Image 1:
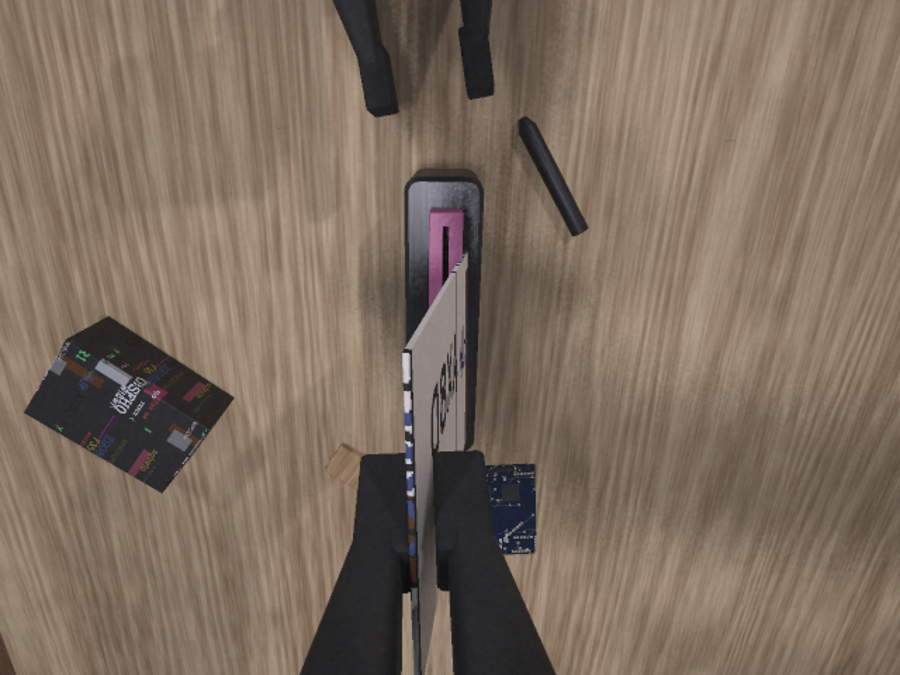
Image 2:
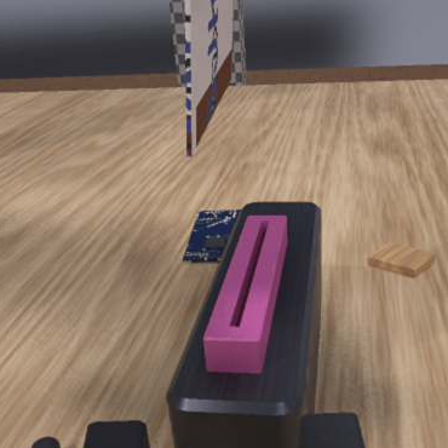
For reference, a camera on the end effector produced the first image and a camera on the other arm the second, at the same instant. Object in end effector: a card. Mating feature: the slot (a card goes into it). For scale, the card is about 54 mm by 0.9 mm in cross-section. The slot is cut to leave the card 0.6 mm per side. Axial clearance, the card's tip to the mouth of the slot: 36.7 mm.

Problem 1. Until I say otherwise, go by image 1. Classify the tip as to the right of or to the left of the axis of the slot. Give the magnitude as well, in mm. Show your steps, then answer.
Tip at (465, 346), slot at (444, 306)
Gap along the axis ≈ 36.7 mm
Pushed straight in, it lands at (463, 306)
Its miss has a component of 18.6 px to the right
Scale that way ≈ 2.86 px/mm
Offset = 18.6 / 2.86 = 6.5 mm
So: 6.5 mm right

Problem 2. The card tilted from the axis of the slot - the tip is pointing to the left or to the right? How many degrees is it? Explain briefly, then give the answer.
Tip at (465, 346)
50 mm back along its center line: (444, 424)
If it were straight, that would be at (471, 441)
The difference has a component of 27.0 px to the left
At about 5.07 px/mm, that's 27.0 / 5.07 = 5.3 mm
Its rear end leans asin(5.3 / 50) = 6° that way, so its tip points to the right
So: 6° right

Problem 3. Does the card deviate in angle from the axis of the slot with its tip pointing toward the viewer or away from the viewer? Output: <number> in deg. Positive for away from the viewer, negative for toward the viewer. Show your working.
If it were straight, the card would be seen about 22° from end-on
It's seen about 19° from end-on
Its rear end leans 22 - 19 = 3° toward the viewer, so its tip points away from the viewer
So: 3

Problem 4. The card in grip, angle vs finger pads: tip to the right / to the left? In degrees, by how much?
9° right

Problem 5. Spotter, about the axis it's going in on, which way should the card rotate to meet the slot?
Clockwise

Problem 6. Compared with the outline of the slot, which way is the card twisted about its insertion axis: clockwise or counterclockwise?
It's twisted counterclockwise.
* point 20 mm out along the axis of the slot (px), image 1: (443, 326)
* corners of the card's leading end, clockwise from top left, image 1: (464, 256), (467, 256), (467, 427), (464, 427)
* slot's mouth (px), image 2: (252, 265)
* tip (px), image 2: (213, 111)
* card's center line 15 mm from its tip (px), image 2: (213, 37)
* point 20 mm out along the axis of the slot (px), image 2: (247, 186)
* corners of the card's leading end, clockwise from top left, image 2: (227, 80), (231, 80), (193, 154), (188, 154)
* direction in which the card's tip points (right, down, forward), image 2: [-0.04, 0.83, 0.55]
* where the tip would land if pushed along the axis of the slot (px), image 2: (225, 265)
